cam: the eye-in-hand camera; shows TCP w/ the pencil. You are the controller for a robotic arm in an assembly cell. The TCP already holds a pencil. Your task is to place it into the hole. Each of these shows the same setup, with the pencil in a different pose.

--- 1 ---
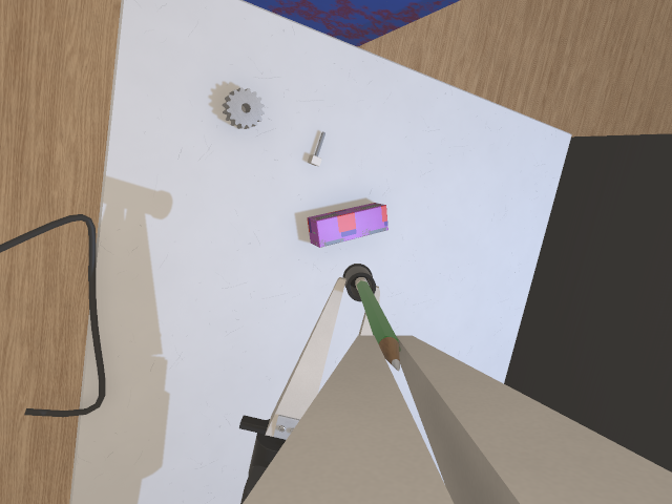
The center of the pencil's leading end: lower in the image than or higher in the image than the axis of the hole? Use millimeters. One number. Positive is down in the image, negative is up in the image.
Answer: -3.0
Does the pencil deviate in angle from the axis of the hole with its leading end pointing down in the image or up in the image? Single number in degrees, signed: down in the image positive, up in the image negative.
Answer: 0
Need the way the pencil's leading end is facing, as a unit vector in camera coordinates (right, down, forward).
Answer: [0.00, -0.07, 1.00]
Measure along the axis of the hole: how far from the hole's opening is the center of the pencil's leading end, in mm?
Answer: Unclear when looking along the axis: about 0 to 14 mm. A look from the side would settle it.

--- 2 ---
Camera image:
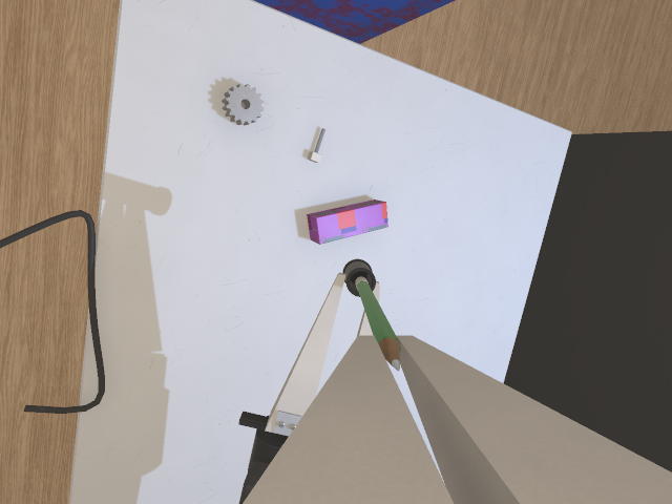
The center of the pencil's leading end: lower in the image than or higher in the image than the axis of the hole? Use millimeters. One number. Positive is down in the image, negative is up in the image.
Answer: 0.0
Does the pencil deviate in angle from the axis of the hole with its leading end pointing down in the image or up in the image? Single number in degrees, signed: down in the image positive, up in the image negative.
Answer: 0
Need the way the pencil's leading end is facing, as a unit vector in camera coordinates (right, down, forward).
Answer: [0.00, -0.08, 1.00]
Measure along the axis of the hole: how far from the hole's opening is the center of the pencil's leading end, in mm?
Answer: Unclear when looking along the axis: about 0 to 14 mm. A look from the side would settle it.

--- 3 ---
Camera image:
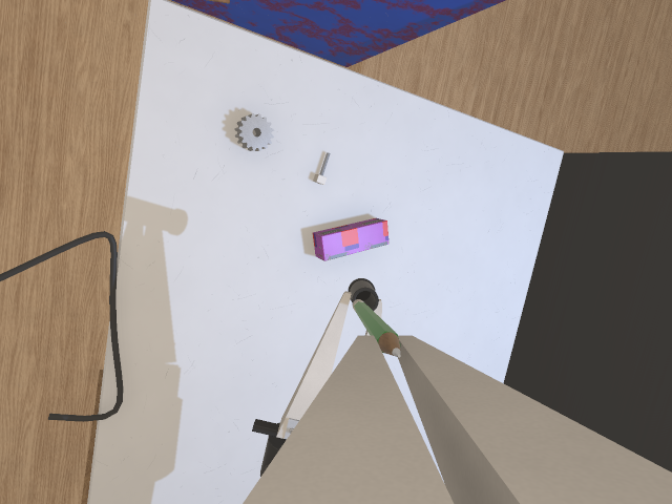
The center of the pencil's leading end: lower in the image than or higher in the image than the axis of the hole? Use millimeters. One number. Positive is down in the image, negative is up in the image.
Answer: -1.8
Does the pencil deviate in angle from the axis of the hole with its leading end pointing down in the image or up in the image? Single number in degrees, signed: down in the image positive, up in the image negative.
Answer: 6
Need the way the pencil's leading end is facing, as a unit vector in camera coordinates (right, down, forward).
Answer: [-0.02, 0.04, 1.00]
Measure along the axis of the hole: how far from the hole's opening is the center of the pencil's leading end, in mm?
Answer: Unclear when looking along the axis: about 12 to 41 mm. A look from the side would settle it.

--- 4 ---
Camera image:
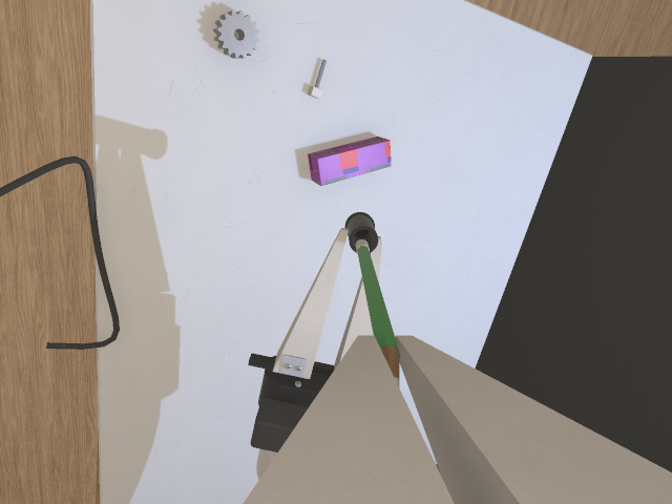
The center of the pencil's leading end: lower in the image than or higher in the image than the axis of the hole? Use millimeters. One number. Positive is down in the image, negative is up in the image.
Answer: 0.7
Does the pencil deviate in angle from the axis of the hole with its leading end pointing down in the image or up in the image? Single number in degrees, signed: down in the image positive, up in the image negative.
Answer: 0
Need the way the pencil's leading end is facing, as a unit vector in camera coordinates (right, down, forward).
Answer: [0.00, -0.28, 0.96]
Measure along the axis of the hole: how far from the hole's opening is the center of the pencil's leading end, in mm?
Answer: Unclear when looking along the axis: about 0 to 21 mm. A look from the side would settle it.

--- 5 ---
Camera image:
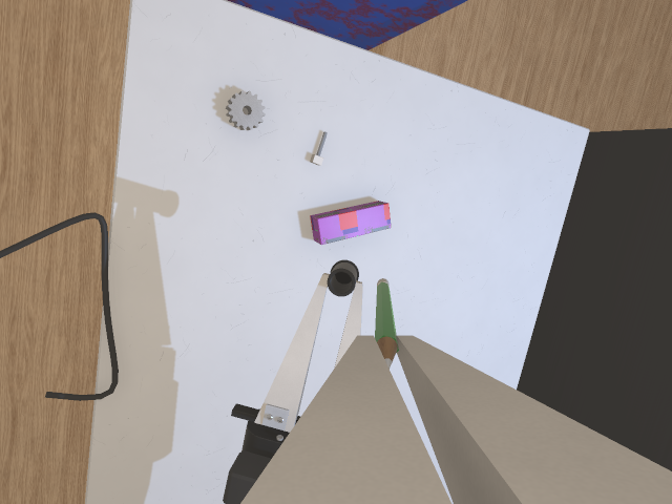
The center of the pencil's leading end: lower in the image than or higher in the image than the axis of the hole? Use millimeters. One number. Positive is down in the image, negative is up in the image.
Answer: -0.6
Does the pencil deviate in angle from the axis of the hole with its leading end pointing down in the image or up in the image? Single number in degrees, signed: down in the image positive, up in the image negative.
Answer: 1
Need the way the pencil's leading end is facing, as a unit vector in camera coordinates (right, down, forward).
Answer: [0.11, -0.07, 0.99]
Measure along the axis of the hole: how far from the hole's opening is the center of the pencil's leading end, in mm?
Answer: Unclear when looking along the axis: about 0 to 22 mm. A look from the side would settle it.

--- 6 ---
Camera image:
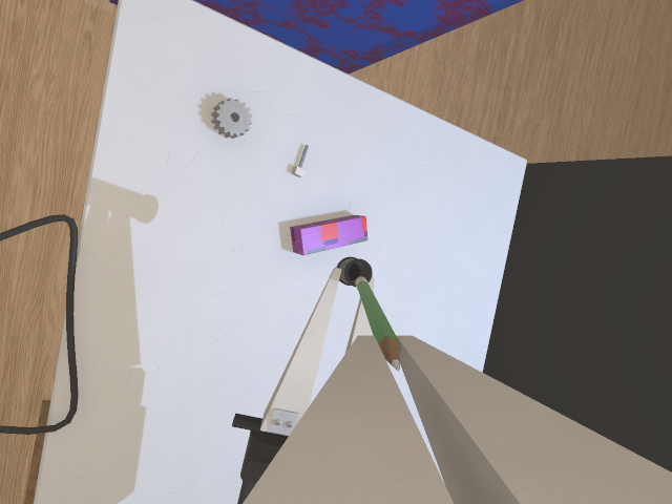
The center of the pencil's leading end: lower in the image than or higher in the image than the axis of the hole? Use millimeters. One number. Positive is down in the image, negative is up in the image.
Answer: 5.4
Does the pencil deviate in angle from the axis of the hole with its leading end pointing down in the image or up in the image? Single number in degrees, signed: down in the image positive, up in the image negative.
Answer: -5
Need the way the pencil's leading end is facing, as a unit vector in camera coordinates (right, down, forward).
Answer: [0.00, -0.08, 1.00]
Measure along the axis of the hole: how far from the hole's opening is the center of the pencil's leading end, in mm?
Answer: Unclear when looking along the axis: about 0 to 26 mm. A look from the side would settle it.

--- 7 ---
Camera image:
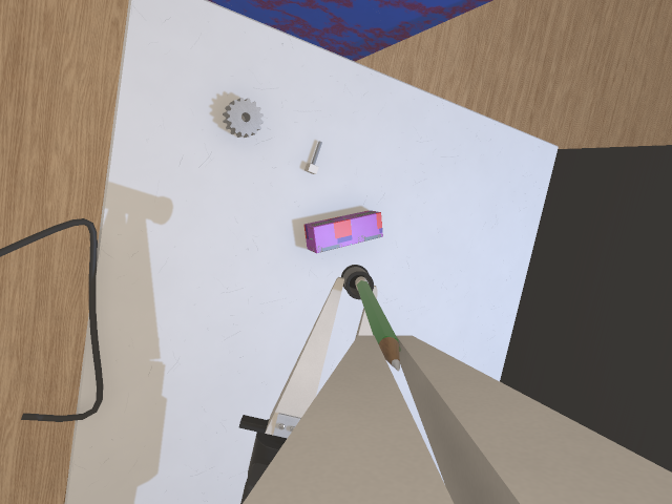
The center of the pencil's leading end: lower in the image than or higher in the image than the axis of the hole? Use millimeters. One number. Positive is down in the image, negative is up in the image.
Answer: -3.1
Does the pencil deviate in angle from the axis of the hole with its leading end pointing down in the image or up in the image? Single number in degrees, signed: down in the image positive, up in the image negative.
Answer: -2
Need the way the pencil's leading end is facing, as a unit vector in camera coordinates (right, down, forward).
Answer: [0.00, -0.08, 1.00]
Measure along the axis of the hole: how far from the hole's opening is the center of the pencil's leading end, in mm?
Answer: Unclear when looking along the axis: about 0 to 24 mm. A look from the side would settle it.

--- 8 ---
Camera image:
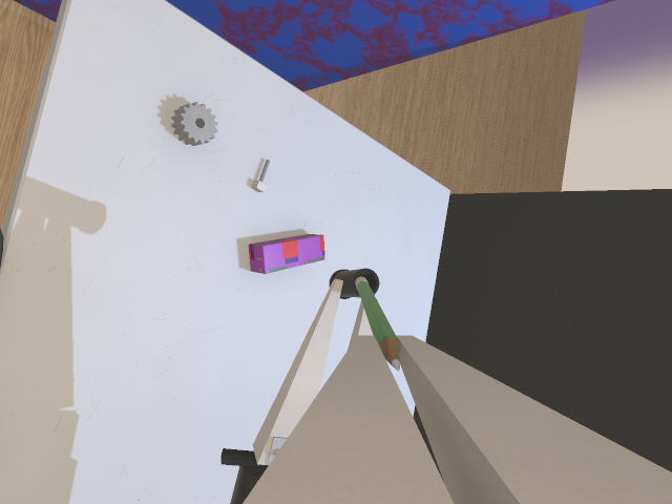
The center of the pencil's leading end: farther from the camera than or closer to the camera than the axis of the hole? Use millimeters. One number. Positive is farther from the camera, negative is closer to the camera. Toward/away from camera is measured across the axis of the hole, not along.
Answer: -5.1
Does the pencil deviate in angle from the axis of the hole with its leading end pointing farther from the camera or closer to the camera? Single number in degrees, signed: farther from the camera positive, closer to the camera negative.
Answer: 21
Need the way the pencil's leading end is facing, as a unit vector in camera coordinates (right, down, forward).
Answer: [0.00, -0.08, 1.00]
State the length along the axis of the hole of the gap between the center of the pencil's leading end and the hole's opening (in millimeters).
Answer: 3.1
